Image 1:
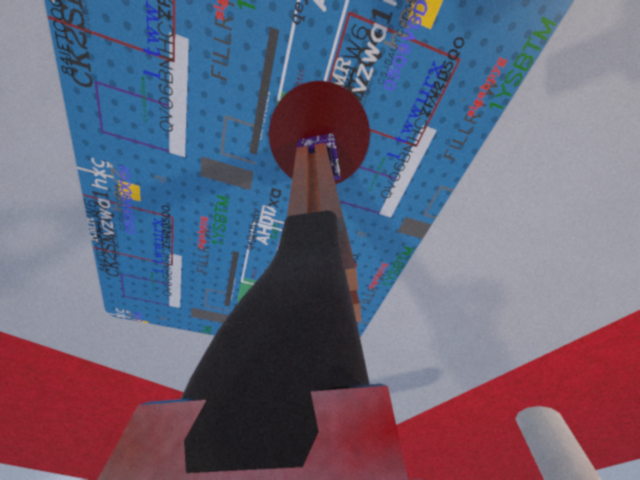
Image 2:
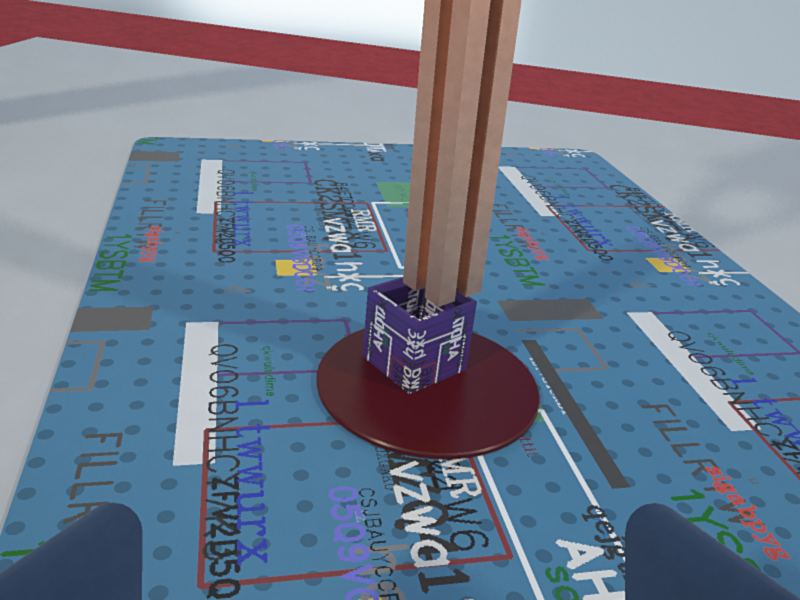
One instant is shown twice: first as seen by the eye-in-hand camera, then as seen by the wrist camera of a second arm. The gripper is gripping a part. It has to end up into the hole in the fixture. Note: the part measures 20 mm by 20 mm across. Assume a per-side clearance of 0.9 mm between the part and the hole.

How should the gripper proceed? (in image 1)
Move the part 5 mm right and 5 mm away from the camera. Then slide it straight in.
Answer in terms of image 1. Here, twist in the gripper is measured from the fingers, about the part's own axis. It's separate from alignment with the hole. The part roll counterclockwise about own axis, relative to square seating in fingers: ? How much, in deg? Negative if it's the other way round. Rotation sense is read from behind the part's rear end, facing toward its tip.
0
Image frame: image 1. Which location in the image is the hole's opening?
[319, 164]
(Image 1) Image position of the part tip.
[313, 159]
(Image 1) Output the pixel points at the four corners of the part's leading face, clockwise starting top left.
[296, 147], [325, 142], [328, 170], [302, 175]
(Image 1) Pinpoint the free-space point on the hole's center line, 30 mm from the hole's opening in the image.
[319, 178]
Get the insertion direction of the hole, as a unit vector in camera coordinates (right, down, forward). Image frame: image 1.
[0.00, -0.55, 0.84]
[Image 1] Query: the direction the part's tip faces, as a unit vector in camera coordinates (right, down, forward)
[-0.04, -0.54, 0.84]
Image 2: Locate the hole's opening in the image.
[422, 294]
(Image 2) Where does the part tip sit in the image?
[441, 286]
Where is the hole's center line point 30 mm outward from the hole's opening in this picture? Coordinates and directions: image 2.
[431, 218]
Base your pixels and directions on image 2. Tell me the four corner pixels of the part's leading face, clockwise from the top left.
[402, 282], [444, 268], [481, 291], [438, 306]
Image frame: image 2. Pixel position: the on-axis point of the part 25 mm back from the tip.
[448, 223]
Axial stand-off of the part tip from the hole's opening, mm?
5 mm
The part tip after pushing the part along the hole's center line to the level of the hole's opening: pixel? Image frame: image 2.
[440, 299]
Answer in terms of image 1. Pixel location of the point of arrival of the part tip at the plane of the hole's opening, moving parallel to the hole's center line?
[313, 157]
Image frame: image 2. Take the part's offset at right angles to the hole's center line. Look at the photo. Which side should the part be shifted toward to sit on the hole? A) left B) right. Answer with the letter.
A
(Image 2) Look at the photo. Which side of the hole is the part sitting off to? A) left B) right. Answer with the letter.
B
